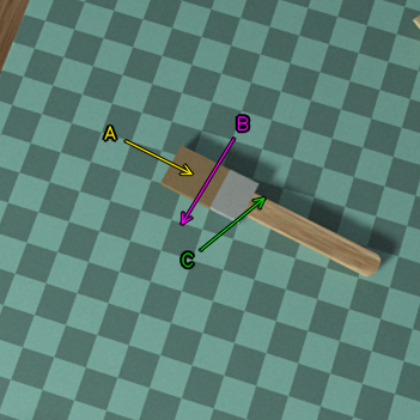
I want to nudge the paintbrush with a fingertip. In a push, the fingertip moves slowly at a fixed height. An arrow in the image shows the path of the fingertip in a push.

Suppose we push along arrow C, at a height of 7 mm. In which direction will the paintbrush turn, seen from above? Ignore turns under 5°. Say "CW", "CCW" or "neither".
CW
